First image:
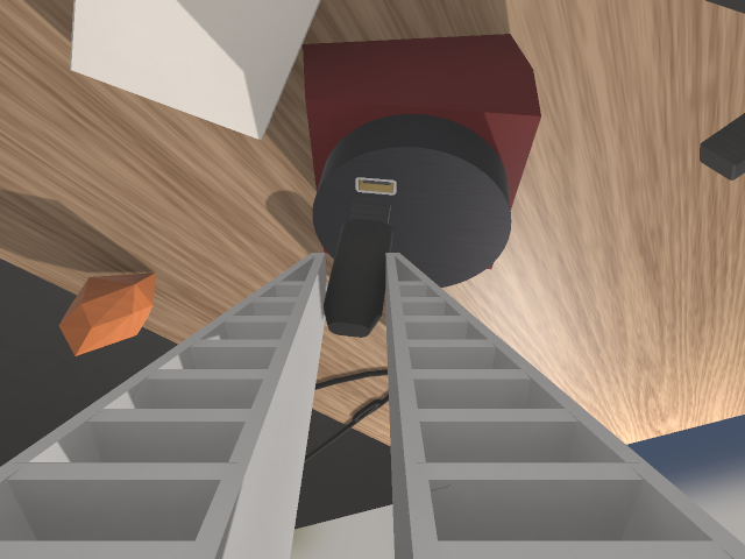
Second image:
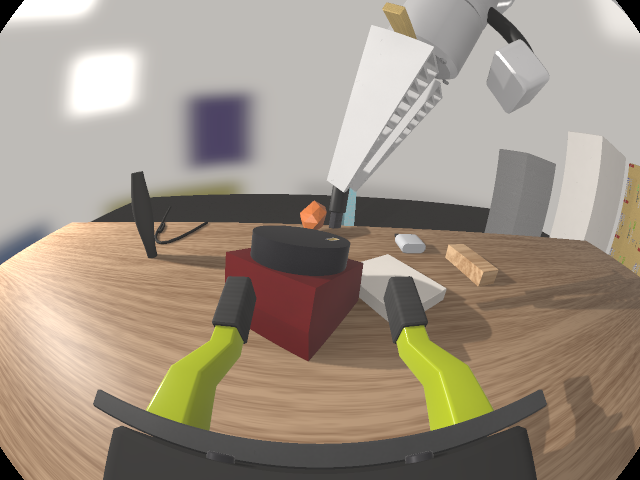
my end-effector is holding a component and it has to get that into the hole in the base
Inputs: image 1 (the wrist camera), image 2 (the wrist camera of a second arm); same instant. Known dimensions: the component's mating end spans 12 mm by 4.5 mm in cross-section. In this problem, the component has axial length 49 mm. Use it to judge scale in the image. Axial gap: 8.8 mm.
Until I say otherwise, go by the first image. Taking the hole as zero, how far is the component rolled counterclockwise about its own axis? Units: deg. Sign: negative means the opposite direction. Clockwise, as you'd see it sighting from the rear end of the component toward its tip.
0
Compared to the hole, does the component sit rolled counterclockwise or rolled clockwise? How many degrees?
0°
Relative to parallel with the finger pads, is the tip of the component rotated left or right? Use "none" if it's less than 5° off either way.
Right
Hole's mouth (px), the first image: (376, 186)
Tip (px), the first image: (372, 203)
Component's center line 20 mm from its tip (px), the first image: (364, 248)
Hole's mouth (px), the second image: (332, 239)
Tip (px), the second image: (334, 227)
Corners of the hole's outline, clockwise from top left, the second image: (326, 239), (333, 237), (339, 239), (331, 240)
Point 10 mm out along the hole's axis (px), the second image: (334, 226)
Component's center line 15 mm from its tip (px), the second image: (337, 208)
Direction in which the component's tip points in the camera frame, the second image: [-0.15, 0.97, 0.19]
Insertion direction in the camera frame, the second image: [-0.15, 0.97, 0.19]
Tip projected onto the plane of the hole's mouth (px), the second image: (332, 239)
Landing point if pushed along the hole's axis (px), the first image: (375, 186)
